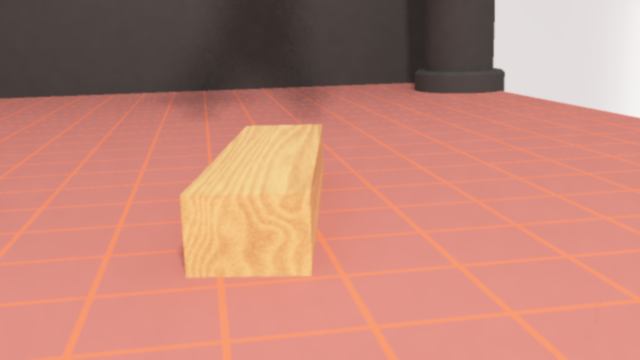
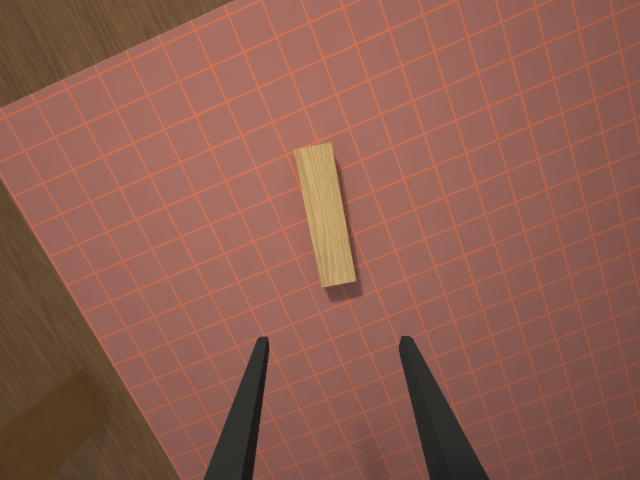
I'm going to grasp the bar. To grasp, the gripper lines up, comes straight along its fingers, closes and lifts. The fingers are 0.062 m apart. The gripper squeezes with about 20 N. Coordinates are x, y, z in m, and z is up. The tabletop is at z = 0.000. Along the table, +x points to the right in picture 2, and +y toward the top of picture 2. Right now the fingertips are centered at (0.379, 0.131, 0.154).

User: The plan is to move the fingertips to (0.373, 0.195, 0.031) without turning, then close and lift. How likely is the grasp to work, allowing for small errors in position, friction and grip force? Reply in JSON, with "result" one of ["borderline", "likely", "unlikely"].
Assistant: {"result": "unlikely"}
